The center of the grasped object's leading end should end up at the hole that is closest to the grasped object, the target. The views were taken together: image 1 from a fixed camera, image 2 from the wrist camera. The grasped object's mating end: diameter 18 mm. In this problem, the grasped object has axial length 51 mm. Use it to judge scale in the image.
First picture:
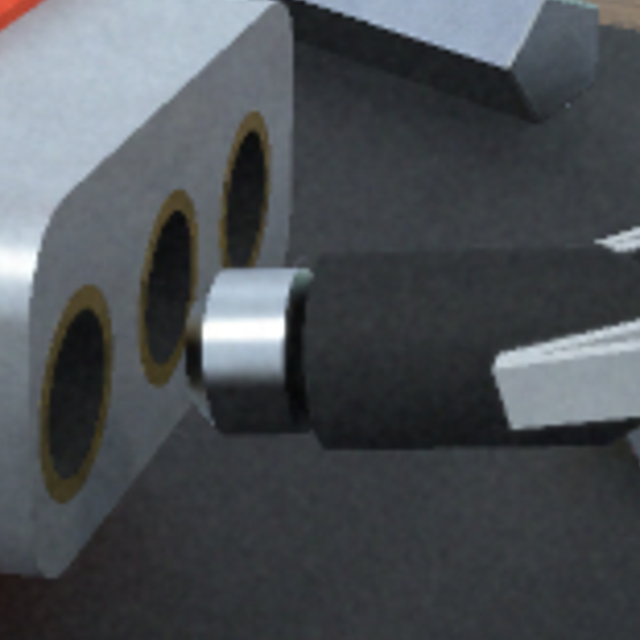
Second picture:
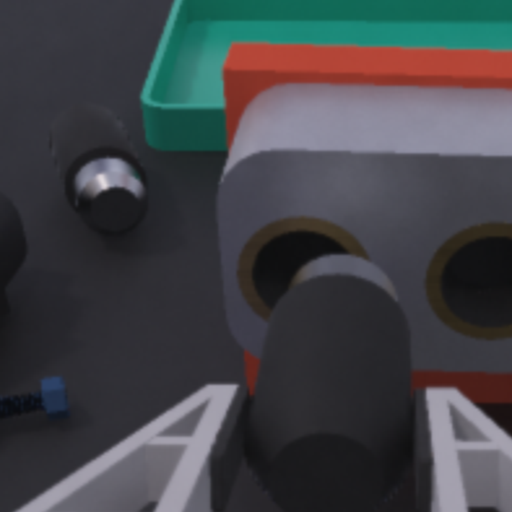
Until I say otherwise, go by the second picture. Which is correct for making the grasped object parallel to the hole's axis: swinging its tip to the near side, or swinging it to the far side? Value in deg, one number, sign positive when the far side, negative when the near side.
-7
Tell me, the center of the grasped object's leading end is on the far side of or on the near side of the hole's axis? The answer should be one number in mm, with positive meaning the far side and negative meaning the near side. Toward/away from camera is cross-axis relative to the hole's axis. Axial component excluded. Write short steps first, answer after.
The second picture: tip at (342, 299), hole at (305, 277)
The first picture: tip at (202, 352), hole at (76, 393)
Let g be the gap along the axis, d the offset away from the second picture's camera, and s the offset to the right in the second picture
s ≈ 6.5 mm
In the second picture it looks 2.5 mm out along the axis: 0.53 g + 0.85 d - 0.03 s = 2.5
In the first picture it looks 12.6 mm out along the axis: 0.95 g + 0.09 d + 0.29 s = 12.6
Solving: g = 11.7 mm, d = -4.1 mm
So: -4.1
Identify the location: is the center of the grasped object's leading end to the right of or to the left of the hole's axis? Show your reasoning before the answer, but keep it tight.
Tip at (342, 299), hole at (305, 277)
Gap along the axis ≈ 11.6 mm
Pushed straight in, it lands at (346, 262)
Its miss has a component of 38.2 px right
Scale that way ≈ 5.87 px/mm
Offset = 38.2 / 5.87 = 6.5 mm
So: right
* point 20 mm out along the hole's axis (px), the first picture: (260, 412)
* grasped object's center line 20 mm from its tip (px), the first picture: (384, 349)
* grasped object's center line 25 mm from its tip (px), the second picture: (335, 375)
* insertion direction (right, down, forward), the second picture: [0.02, -0.63, 0.78]
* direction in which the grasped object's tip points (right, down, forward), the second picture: [0.00, -0.53, 0.85]
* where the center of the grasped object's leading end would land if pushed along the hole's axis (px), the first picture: (98, 341)
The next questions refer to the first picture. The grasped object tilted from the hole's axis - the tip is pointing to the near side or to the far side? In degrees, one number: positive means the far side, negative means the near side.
+2
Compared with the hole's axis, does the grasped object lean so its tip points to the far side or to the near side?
far side
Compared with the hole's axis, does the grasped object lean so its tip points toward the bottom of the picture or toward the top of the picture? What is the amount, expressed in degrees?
down, 7°
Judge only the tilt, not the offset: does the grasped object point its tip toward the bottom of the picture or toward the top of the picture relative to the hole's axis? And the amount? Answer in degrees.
down, 7°
